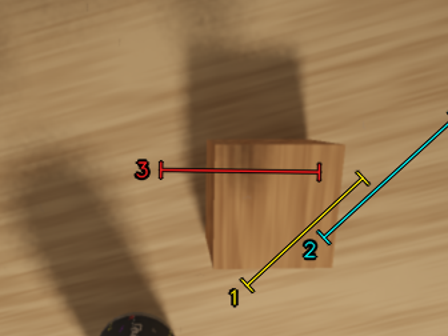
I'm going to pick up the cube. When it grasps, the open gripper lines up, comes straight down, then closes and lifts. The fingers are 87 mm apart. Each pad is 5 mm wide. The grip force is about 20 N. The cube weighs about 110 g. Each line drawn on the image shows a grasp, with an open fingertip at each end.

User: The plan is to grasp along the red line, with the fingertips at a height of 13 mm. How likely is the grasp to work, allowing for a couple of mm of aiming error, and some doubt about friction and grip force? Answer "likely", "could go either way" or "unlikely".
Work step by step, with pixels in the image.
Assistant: Open fingertips: [160, 169] and [319, 172]
Way in: clear.
The fingers overlap it by 45 mm from their tips.
Width at the pads: 57 mm
Once gripped, the pads press on it about 5° from head-on.
Weight: about 110 g
Center of mass: [264, 198], 12 mm horizontally from the middle of where it's gripped
The pads can hold that.
Answer: likely
